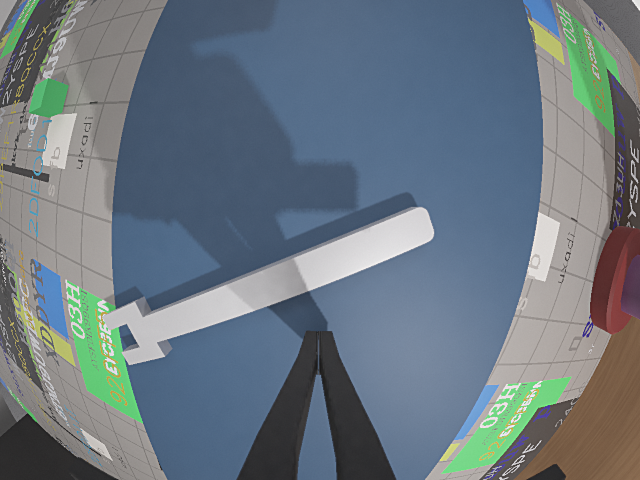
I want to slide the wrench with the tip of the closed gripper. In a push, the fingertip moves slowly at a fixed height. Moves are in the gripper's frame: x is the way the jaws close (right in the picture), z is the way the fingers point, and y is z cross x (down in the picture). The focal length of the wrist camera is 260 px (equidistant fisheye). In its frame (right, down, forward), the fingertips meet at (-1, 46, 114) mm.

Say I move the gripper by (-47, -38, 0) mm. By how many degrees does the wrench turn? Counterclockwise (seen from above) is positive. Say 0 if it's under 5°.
23
